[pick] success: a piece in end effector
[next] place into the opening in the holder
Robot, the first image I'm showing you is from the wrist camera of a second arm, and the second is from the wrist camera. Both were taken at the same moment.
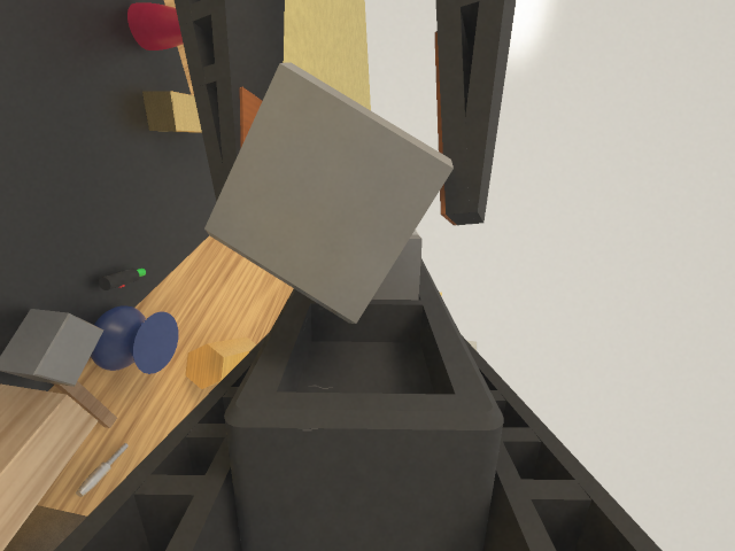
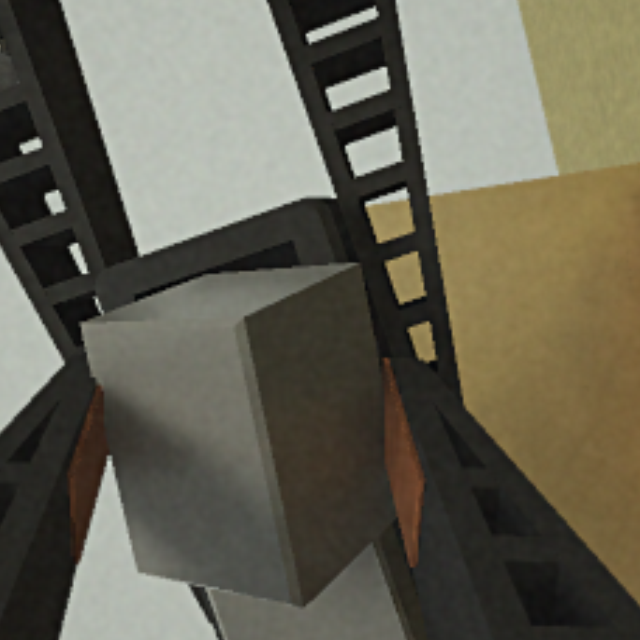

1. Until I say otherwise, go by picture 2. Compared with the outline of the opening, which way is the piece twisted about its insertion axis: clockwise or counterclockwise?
It's twisted clockwise.

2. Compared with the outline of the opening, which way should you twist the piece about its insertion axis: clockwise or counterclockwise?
Twist it counterclockwise.

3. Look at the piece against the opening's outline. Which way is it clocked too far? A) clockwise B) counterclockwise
A

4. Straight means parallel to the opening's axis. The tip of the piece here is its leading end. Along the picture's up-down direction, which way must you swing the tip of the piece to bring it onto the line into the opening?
Downward

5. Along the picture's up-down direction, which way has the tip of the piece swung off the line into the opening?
Upward

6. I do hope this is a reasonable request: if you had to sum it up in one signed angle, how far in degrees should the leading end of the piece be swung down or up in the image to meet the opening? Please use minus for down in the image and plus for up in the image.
-10°

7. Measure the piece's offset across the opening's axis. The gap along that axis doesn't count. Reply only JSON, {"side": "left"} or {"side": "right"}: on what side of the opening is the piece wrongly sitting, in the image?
{"side": "right"}

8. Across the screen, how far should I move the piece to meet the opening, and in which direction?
10 mm to the left

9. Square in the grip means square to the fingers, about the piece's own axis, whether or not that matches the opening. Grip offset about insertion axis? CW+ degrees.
-15°

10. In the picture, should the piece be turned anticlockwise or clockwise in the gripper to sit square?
clockwise

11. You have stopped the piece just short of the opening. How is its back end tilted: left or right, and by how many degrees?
Left, 27°

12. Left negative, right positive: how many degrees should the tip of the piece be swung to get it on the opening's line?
-27°

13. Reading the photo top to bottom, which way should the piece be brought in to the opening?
Toward the bottom

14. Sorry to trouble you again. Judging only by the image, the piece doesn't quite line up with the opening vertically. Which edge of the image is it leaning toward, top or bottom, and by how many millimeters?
Top, 1 mm
